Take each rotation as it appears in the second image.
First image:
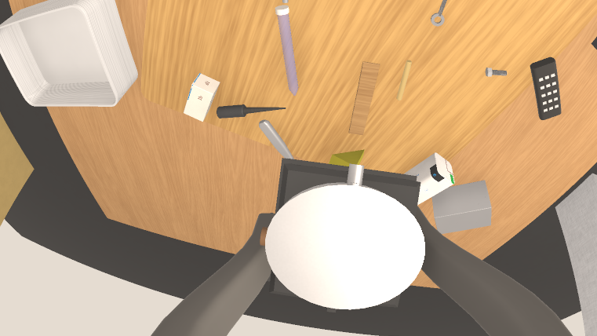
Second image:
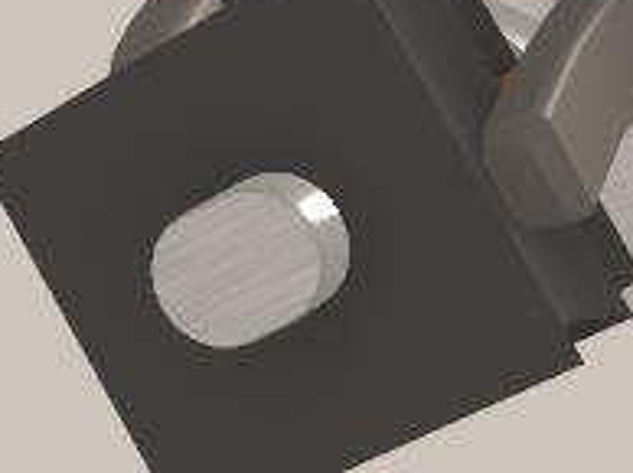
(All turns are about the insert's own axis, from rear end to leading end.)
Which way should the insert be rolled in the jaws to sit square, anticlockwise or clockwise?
Clockwise
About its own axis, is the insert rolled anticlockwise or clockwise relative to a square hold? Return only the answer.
Anticlockwise
